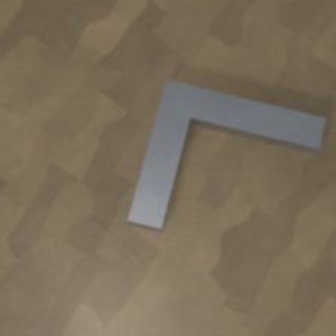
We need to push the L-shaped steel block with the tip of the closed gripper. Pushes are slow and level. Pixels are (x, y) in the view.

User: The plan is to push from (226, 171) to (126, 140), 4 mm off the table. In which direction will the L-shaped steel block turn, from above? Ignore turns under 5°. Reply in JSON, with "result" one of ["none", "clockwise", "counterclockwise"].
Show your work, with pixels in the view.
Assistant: In the view, it goes mostly left.
The center of mass is at (207, 139).
The push's line passes below the center of mass.
Pushing left, below the center of mass, turns it clockwise.
Answer: {"result": "clockwise"}
